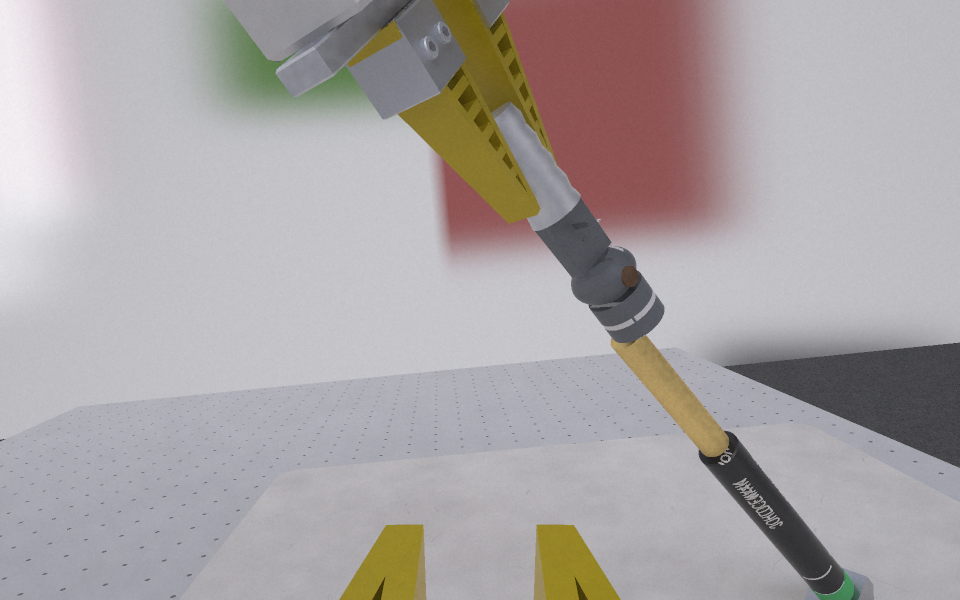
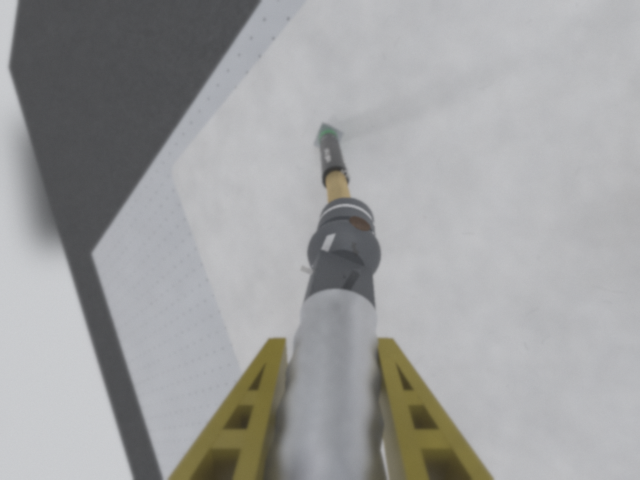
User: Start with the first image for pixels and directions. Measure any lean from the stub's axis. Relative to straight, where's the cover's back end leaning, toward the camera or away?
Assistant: It's leaning away from the camera.
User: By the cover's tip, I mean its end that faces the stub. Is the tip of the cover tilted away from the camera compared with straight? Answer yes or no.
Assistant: no
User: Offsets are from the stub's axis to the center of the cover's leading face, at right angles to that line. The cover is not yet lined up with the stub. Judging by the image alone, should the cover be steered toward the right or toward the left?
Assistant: Toward the left
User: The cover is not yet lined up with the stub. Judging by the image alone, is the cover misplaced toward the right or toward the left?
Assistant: Toward the right
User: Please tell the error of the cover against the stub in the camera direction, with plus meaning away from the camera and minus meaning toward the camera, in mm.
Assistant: -3.7 mm
